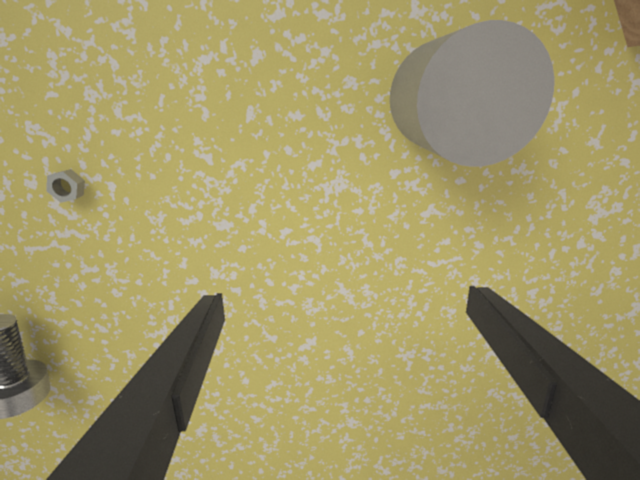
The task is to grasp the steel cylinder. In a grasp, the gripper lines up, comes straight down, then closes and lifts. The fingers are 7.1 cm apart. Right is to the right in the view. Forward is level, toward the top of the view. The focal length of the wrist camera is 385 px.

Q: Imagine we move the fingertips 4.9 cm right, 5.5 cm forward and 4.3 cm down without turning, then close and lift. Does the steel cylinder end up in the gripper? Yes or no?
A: Yes

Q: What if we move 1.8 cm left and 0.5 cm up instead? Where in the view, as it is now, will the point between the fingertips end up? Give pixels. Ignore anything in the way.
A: (284, 313)

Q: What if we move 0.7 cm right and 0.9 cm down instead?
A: (364, 287)

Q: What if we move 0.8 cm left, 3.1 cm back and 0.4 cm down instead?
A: (320, 378)

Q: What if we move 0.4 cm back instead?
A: (346, 314)
